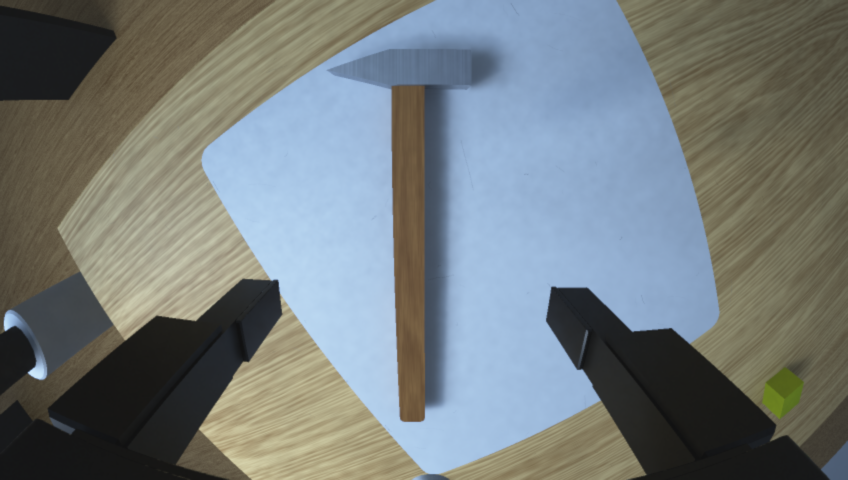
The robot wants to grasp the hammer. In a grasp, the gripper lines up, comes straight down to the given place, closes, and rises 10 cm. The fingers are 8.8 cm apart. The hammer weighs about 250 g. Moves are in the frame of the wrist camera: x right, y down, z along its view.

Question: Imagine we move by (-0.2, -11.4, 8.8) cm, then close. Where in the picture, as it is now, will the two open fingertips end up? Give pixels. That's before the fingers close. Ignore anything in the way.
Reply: (339, 77) and (489, 80)

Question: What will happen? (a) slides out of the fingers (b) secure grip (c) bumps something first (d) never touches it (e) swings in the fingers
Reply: c

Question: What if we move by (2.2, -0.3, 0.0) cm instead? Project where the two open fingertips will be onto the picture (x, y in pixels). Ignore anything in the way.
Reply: (345, 290) and (607, 292)

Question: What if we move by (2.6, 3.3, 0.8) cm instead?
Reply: (364, 387) and (599, 381)

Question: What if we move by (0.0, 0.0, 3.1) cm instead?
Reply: (309, 286) and (525, 291)

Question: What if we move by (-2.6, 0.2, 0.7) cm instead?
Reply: (222, 296) and (467, 307)

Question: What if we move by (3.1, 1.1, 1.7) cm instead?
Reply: (378, 322) and (604, 320)

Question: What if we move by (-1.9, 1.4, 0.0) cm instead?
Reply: (234, 334) and (491, 347)

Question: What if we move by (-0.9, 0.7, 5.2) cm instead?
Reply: (304, 294) and (494, 300)

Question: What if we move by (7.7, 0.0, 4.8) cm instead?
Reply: (491, 282) and (656, 281)
